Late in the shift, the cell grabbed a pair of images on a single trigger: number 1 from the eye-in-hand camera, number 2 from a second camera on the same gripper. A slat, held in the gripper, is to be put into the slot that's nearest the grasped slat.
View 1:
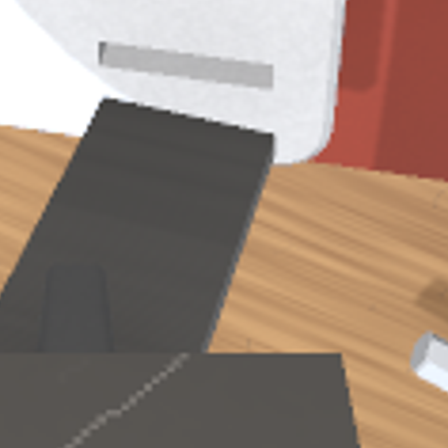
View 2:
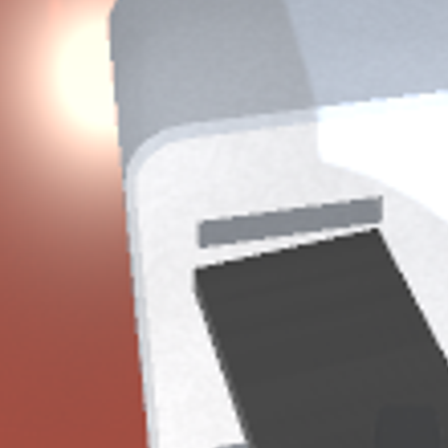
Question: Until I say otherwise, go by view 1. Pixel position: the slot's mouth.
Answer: (185, 65)
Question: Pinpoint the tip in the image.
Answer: (188, 124)
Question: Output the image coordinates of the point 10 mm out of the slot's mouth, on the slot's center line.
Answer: (167, 134)
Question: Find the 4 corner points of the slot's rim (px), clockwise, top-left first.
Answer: (99, 41), (274, 65), (272, 90), (99, 66)
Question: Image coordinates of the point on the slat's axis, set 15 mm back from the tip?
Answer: (140, 236)
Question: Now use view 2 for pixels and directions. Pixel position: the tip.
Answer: (286, 258)
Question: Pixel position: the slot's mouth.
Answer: (291, 222)
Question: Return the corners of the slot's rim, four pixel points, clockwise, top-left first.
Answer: (196, 221), (382, 196), (382, 222), (198, 248)
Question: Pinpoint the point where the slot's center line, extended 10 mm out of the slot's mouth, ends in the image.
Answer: (309, 295)
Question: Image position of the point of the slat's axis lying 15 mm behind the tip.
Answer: (338, 377)
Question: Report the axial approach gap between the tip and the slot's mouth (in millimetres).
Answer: 7
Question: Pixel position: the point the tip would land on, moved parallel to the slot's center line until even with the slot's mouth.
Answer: (275, 211)
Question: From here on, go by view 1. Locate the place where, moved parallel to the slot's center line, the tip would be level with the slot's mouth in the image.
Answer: (198, 79)
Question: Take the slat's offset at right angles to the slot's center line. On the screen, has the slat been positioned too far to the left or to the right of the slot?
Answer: It has been positioned too far to the right.
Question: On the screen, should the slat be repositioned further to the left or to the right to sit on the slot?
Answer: It should be repositioned further to the left.
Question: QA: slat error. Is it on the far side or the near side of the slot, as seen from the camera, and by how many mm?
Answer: Far side, 1 mm
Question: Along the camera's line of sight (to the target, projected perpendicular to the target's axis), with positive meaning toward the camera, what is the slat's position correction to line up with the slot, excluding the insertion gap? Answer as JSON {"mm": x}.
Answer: {"mm": 1}
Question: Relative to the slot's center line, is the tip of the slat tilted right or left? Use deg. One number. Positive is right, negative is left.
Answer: 7
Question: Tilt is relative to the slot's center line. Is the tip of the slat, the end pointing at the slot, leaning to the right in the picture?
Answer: Yes
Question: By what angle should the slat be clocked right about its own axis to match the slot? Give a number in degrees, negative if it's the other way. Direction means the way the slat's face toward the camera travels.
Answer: 0
